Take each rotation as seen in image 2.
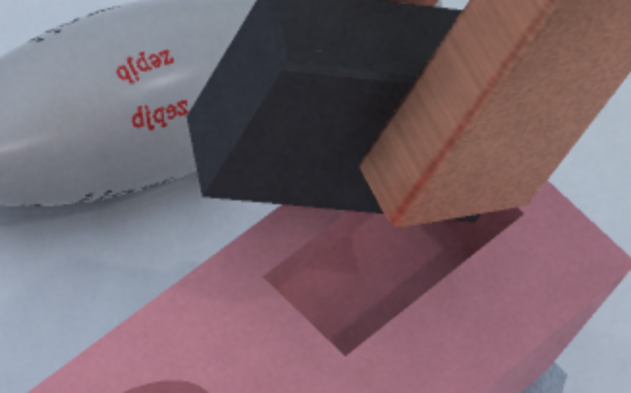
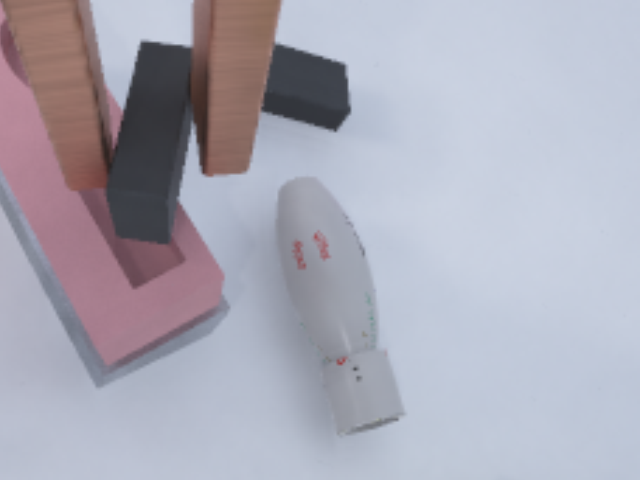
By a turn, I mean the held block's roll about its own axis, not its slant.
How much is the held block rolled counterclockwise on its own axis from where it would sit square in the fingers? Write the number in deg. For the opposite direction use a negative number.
-16
